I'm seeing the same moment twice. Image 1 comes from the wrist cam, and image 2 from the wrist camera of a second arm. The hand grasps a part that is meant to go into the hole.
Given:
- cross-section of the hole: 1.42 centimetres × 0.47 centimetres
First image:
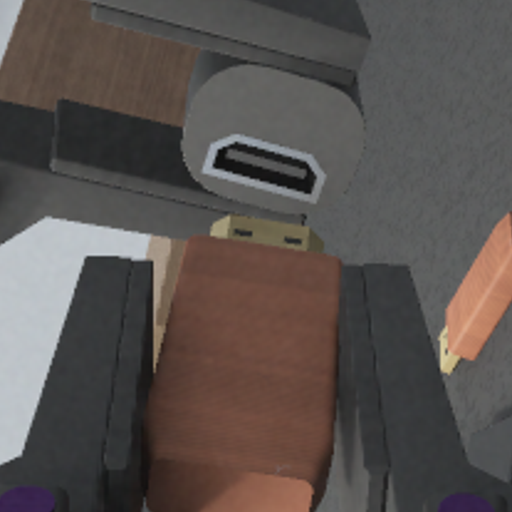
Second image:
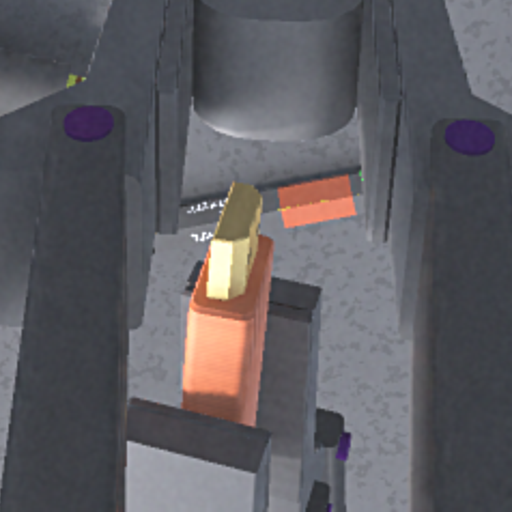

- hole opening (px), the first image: [266, 166]
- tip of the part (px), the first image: [267, 235]
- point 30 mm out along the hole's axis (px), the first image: [269, 276]
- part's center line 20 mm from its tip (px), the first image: [254, 324]
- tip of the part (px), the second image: [239, 211]
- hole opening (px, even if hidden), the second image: [243, 83]
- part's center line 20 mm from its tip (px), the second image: [227, 337]
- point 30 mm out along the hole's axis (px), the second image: [237, 273]
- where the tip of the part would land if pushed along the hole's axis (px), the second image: [243, 83]
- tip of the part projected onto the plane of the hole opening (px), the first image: [266, 166]
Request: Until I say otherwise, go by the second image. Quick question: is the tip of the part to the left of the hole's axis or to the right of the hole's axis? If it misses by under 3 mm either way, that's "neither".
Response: neither
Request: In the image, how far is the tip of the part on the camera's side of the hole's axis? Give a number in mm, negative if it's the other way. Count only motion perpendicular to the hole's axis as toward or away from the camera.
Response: 0.0
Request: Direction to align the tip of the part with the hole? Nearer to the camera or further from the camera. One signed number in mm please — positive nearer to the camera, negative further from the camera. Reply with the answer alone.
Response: 0.0
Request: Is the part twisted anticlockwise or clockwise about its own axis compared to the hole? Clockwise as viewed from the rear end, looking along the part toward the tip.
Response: anticlockwise
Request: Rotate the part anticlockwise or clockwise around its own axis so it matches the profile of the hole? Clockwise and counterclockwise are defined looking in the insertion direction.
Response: clockwise
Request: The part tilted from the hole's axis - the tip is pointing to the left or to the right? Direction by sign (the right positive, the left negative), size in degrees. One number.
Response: 3
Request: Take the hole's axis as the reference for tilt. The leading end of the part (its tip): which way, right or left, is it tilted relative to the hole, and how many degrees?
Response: Right, 3°
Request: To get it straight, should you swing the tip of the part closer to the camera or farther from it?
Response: closer
